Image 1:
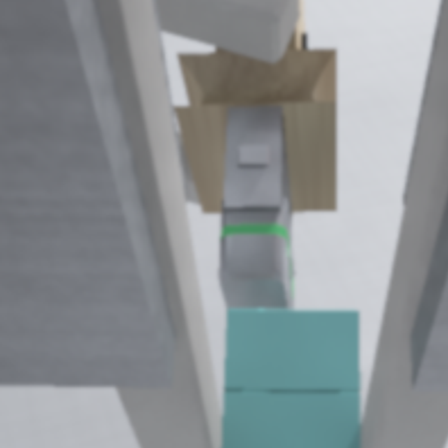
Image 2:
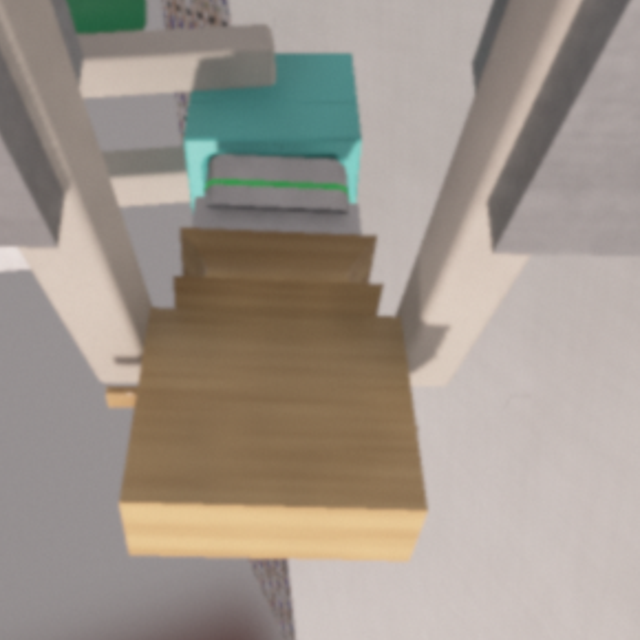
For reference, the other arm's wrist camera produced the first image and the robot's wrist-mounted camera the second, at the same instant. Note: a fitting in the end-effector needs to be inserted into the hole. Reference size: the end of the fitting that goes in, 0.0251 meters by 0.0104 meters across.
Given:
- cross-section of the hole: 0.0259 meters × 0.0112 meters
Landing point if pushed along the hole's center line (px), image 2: (276, 155)
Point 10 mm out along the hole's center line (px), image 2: (272, 212)
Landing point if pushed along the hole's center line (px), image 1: (257, 359)
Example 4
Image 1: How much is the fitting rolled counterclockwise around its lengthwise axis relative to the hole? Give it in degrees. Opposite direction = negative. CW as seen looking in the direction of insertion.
-3
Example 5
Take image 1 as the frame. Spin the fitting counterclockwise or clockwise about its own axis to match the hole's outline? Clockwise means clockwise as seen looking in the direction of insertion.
Counterclockwise
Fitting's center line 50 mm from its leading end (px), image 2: (274, 396)
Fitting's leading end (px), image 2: (276, 179)
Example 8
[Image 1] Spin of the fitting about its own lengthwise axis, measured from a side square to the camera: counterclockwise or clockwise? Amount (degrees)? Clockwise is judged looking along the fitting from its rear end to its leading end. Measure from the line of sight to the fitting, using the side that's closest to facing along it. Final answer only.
Clockwise, 6 degrees
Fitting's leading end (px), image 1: (258, 316)
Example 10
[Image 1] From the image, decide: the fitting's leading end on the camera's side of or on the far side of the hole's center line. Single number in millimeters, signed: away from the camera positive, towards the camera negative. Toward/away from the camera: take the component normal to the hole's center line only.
0.9
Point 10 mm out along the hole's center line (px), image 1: (293, 301)
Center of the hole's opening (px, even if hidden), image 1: (292, 357)
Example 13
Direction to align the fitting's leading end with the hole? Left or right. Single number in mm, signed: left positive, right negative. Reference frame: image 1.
-5.7
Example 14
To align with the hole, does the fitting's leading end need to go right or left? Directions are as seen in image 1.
Right
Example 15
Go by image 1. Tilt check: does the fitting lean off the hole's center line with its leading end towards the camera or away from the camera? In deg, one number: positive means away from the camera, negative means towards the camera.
0
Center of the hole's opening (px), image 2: (273, 179)
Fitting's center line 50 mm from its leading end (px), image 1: (265, 67)
